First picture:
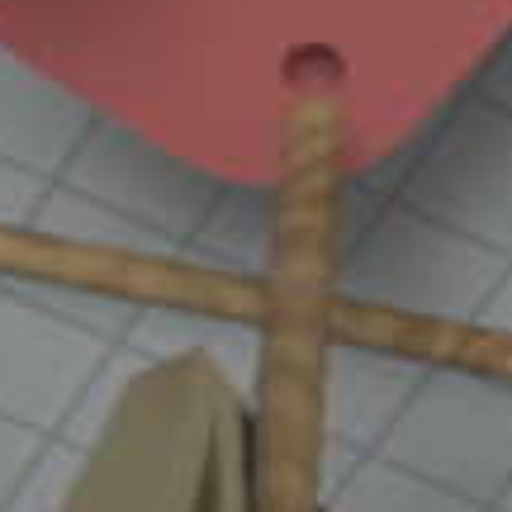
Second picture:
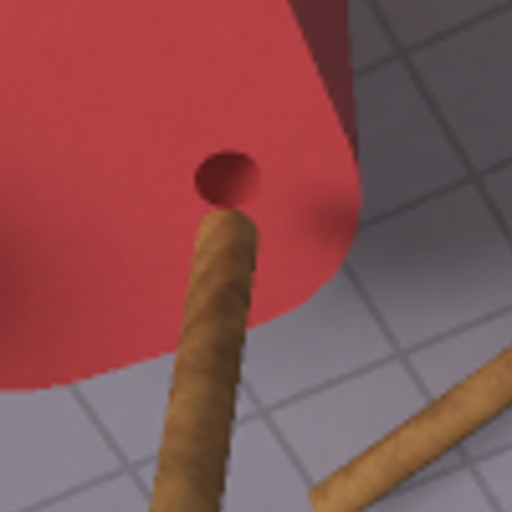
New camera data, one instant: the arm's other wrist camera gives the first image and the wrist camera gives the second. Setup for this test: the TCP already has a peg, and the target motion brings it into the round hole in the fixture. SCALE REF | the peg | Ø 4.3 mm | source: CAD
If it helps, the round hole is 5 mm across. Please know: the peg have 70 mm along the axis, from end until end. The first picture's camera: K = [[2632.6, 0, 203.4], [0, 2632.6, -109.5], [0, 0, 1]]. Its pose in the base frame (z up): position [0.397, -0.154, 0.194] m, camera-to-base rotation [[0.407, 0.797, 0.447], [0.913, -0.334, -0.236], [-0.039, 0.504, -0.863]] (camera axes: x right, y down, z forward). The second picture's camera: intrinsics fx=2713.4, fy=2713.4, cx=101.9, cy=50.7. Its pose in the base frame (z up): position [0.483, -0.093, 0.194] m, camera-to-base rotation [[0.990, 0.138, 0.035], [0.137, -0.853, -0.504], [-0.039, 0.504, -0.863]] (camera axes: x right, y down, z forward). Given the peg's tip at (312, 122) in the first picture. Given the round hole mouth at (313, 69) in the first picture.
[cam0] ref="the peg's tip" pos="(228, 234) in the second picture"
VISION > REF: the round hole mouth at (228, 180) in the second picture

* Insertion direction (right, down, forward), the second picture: [0.04, -0.50, 0.86]
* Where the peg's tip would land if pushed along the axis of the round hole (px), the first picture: (312, 69)
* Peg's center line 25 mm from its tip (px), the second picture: (193, 458)
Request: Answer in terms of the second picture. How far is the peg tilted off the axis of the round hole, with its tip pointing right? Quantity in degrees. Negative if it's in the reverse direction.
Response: +5
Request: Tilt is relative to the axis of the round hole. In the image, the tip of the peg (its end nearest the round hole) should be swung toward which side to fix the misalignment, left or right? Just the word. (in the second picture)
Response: left
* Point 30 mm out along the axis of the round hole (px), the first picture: (312, 328)
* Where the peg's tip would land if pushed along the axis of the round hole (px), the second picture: (228, 180)
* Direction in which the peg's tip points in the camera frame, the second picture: [0.13, -0.50, 0.86]
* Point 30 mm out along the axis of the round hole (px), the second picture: (229, 442)
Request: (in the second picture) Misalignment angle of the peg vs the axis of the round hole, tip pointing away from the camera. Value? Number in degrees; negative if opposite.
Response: 0
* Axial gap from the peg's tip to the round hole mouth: 7 mm
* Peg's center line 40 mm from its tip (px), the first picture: (283, 469)
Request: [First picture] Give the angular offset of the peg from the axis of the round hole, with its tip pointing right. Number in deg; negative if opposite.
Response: +2
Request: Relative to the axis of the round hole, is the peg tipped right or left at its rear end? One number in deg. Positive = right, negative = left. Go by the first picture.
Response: -2
